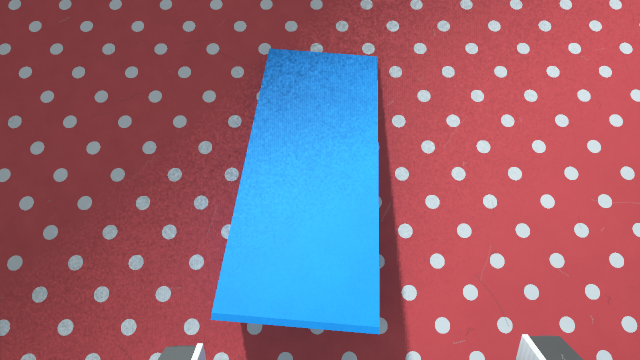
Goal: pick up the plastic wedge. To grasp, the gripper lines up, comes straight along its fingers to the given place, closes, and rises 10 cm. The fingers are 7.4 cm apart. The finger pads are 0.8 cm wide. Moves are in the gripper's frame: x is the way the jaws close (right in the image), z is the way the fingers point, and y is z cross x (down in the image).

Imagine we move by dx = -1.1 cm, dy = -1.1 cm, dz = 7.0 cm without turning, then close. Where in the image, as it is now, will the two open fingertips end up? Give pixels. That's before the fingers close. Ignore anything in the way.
(224, 193) and (404, 189)

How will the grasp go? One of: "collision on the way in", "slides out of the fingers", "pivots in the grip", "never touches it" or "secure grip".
secure grip
